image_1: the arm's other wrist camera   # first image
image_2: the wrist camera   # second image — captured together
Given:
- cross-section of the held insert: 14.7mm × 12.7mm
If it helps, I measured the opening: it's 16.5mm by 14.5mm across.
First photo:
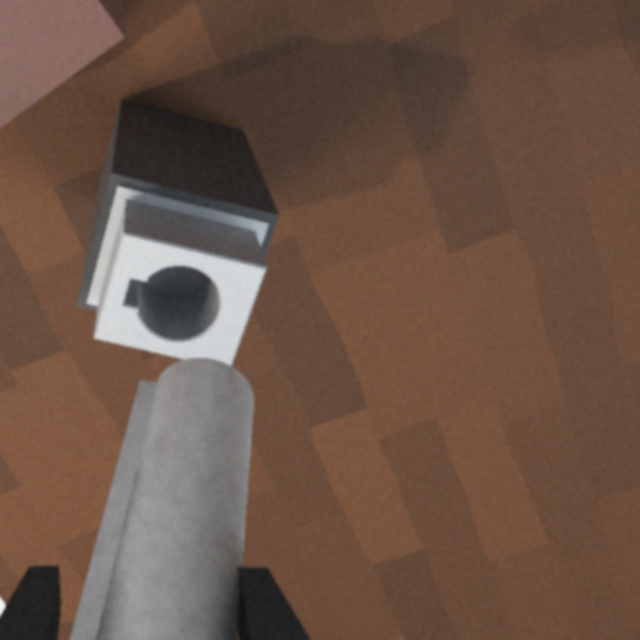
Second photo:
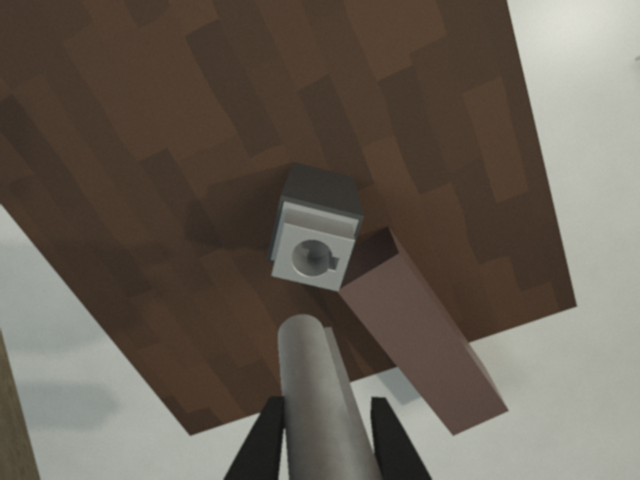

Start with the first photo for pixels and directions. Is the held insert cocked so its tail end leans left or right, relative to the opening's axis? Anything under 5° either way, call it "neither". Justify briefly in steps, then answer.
Tip at (204, 395)
30 mm back along its center line: (173, 596)
If it were straight, that would be at (225, 577)
The difference has a component of 54.4 px left
At about 10.49 px/mm, that's 54.4 / 10.49 = 5.2 mm
Its tail end leans asin(5.2 / 30) = 10° that way, so its tip points right
Answer: left

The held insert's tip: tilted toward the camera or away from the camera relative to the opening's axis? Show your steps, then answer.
Tip at (204, 395)
30 mm back along its center line: (173, 596)
If it were straight, that would be at (225, 577)
The difference has a component of 19.7 px away from the camera
At about 7.83 px/mm, that's 19.7 / 7.83 = 2.5 mm
Its tail end leans asin(2.5 / 30) = 5° that way, so its tip points toward the camera
Answer: toward

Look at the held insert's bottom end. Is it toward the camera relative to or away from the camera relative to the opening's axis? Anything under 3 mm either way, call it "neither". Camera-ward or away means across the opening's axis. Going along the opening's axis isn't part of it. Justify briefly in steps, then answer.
The first photo: tip at (204, 395), opening at (178, 304)
The second photo: tip at (300, 334), opening at (312, 258)
Let g be the gap along the axis, d the offset away from the first photo's camera, and s the offset to the right in the first photo
s ≈ 2.5 mm
In the first photo it looks 11.9 mm out along the axis: 0.47 g + 0.88 d - 0.02 s = 11.9
In the second photo it looks 20.9 mm out along the axis: 0.44 g - 0.88 d + 0.17 s = 20.9
Solving: g = 35.6 mm, d = -5.5 mm
Answer: toward

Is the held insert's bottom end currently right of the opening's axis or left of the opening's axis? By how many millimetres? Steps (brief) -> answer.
Tip at (204, 395), opening at (178, 304)
Gap along the axis ≈ 35.7 mm
Pushed straight in, it lands at (190, 275)
Its miss has a component of 14.3 px right
Scale that way ≈ 5.82 px/mm
Offset = 14.3 / 5.82 = 2.5 mm
Answer: 2.5 mm right

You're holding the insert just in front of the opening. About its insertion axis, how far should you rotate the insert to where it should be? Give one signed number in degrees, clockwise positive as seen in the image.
+15°

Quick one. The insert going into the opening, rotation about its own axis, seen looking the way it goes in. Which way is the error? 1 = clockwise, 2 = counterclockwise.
2

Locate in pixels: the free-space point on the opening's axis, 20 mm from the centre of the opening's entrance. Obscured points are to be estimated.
(183, 366)

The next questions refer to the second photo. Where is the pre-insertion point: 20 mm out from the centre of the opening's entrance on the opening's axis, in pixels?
(309, 287)

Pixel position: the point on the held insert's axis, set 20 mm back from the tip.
(309, 381)

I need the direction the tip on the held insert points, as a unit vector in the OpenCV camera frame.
[-0.15, -0.29, 0.94]

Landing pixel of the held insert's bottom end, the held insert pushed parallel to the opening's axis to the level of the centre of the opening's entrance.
(307, 272)

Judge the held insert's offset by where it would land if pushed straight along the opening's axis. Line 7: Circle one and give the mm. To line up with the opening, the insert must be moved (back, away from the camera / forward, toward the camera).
Forward, toward the camera, 5.7 mm

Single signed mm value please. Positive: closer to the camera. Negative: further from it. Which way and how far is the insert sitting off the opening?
-5.7
